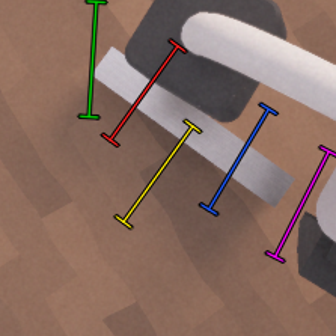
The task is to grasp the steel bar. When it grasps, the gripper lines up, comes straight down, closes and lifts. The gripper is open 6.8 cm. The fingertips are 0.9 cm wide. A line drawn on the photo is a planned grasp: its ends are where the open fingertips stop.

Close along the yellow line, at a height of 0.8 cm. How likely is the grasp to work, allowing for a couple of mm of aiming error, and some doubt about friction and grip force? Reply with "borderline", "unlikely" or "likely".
unlikely
